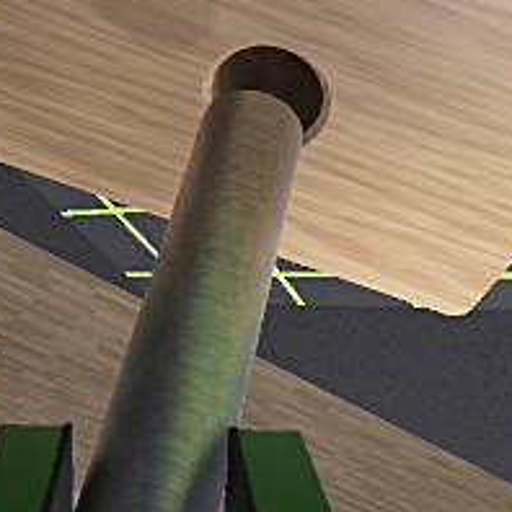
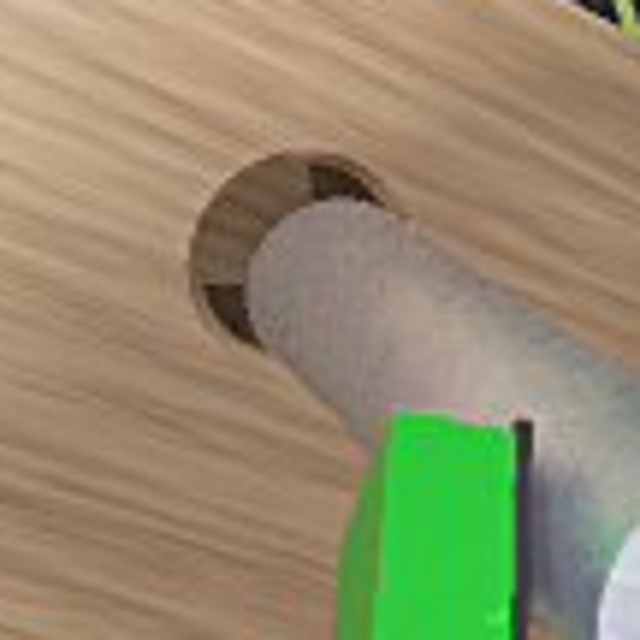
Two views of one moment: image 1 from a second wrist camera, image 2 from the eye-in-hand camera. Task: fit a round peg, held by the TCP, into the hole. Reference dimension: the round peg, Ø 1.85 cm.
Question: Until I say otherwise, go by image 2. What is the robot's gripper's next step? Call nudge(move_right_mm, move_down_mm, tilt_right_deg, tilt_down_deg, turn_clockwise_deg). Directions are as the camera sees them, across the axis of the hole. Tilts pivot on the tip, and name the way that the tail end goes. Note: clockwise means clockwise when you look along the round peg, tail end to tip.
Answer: nudge(-0.6, -0.5, 0, 0, 0)
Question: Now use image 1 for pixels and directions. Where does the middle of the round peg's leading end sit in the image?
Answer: (251, 134)
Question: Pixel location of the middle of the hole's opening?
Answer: (264, 101)
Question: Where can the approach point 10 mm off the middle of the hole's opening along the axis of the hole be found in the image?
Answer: (255, 136)
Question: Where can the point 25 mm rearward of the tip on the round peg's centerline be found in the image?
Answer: (224, 233)
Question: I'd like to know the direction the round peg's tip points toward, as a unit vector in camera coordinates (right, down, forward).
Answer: [0.24, -0.82, 0.53]
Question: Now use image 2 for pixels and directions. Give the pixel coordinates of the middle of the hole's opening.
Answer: (304, 263)
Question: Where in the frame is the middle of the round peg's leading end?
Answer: (338, 289)
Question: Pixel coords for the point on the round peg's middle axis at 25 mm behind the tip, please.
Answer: (417, 353)
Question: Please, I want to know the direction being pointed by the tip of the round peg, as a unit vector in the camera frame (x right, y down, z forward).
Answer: [-0.46, -0.26, 0.85]
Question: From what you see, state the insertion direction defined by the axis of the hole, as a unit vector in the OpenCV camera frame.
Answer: [-0.47, -0.26, 0.85]
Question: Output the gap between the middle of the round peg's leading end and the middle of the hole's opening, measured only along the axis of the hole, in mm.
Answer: 10.0
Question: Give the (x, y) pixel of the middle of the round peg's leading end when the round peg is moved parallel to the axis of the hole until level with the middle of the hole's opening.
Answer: (310, 267)
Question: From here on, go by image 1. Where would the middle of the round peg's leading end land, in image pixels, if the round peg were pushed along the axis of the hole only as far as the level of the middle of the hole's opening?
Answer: (261, 99)
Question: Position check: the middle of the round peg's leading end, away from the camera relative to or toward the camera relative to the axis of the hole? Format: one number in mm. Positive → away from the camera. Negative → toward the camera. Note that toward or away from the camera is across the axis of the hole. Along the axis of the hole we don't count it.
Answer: -0.2
